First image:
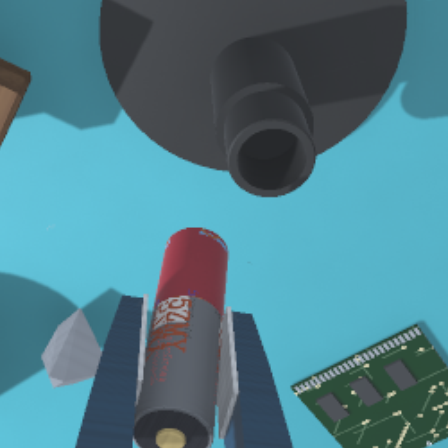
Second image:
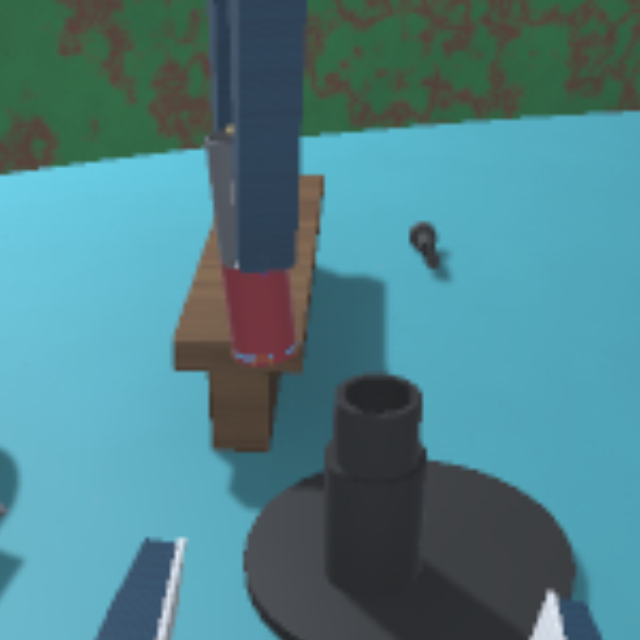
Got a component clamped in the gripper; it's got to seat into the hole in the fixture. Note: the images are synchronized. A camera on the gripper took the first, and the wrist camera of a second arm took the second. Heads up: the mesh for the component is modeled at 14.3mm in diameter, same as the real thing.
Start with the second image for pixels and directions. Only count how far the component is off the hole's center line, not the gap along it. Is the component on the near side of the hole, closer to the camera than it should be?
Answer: No

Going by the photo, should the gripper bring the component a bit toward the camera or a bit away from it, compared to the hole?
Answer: A bit toward the camera, 6.2 mm.

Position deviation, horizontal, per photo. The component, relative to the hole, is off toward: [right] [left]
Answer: Left

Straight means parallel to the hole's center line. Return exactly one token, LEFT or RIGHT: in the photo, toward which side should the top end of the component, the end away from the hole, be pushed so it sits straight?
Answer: RIGHT

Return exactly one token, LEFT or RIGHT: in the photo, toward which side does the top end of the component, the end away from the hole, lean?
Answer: LEFT

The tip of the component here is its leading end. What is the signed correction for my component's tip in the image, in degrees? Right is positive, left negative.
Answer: -5.9°

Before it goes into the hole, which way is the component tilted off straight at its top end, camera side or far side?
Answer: Far side
